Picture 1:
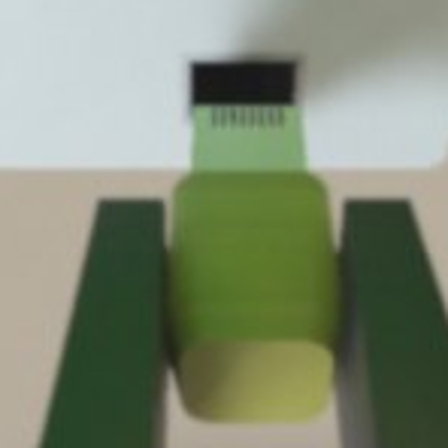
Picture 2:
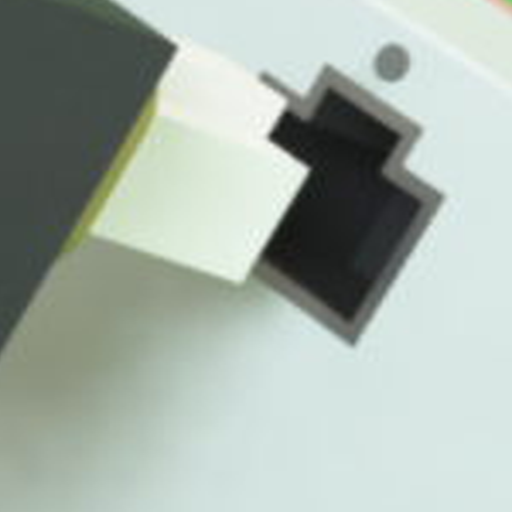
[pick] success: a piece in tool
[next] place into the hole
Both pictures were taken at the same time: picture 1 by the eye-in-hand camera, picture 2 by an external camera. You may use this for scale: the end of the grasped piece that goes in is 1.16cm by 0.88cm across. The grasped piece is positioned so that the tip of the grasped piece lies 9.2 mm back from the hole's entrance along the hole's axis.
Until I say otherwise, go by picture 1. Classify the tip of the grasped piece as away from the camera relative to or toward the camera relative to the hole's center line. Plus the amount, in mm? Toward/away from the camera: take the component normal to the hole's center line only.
Toward, 0.2 mm

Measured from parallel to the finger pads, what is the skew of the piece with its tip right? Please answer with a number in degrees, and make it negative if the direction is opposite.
0
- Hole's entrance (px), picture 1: (242, 89)
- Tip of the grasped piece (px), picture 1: (246, 132)
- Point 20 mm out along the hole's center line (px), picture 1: (246, 194)
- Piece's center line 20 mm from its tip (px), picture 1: (250, 249)
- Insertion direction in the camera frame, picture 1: [0.00, -0.70, 0.71]
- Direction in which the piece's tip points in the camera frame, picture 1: [0.00, -0.70, 0.71]
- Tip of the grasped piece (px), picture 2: (201, 173)
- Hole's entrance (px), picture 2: (307, 207)
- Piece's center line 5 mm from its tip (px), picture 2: (144, 152)
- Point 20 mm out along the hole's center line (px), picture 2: (80, 124)
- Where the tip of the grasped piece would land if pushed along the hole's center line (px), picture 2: (302, 209)
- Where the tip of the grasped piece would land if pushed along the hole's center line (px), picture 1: (244, 87)
